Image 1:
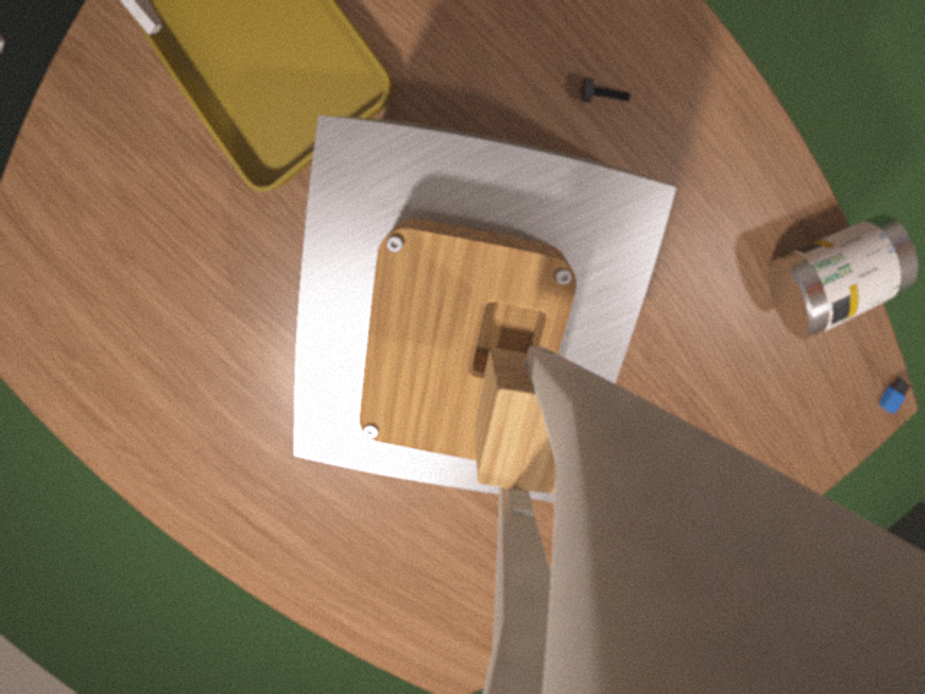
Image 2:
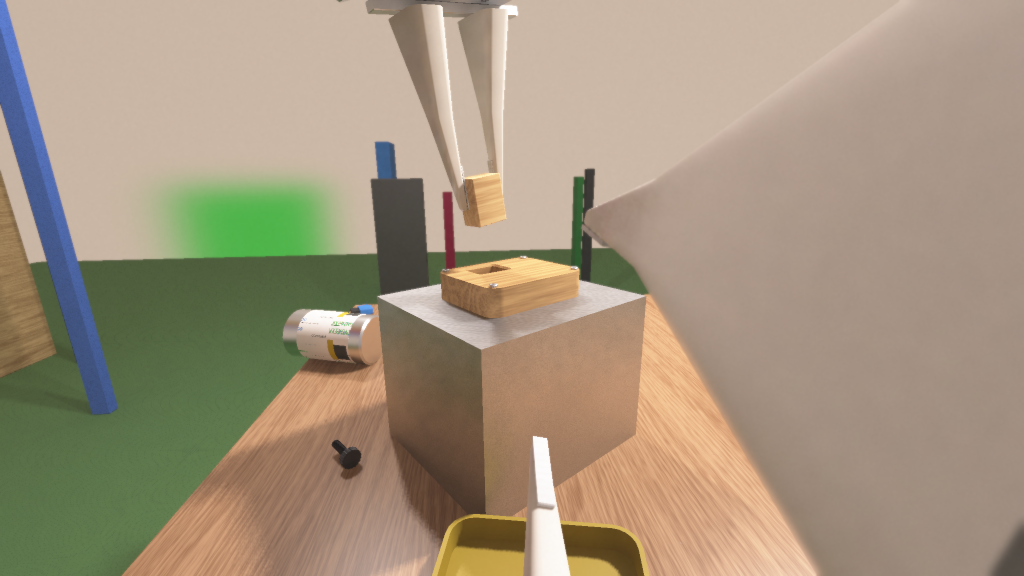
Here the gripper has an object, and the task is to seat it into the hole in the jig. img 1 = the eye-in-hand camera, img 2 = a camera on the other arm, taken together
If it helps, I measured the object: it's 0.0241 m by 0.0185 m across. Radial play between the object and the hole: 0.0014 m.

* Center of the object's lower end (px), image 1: [514, 393]
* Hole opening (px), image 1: [508, 344]
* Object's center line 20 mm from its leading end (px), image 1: [521, 422]
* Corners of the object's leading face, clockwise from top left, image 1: [490, 346], [555, 358], [535, 436], [473, 426]
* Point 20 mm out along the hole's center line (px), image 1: [511, 371]
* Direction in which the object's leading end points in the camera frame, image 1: [0.00, -0.27, 0.96]
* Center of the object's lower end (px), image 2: [485, 222]
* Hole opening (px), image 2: [487, 268]
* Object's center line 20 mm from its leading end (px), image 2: [481, 193]
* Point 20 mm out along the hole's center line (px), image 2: [486, 241]
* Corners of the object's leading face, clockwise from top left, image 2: [464, 225], [491, 217], [507, 219], [479, 227]
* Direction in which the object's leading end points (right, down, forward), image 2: [0.14, 0.93, 0.35]
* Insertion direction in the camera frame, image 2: [0.01, 0.97, 0.26]
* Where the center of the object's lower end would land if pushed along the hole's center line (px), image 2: [486, 268]
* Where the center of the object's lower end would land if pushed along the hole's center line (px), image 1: [509, 343]

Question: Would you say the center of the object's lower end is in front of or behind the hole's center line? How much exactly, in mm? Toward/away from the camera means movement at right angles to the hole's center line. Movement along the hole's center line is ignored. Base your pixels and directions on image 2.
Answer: 0.2 mm in front

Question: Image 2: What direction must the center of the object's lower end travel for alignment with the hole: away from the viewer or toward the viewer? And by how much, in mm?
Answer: 0.2 mm away

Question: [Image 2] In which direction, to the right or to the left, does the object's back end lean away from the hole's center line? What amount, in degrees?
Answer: 8° left

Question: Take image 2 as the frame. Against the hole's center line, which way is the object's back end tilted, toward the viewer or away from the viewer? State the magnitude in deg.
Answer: 5° toward

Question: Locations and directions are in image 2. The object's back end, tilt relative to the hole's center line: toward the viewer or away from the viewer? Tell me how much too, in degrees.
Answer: 5° toward
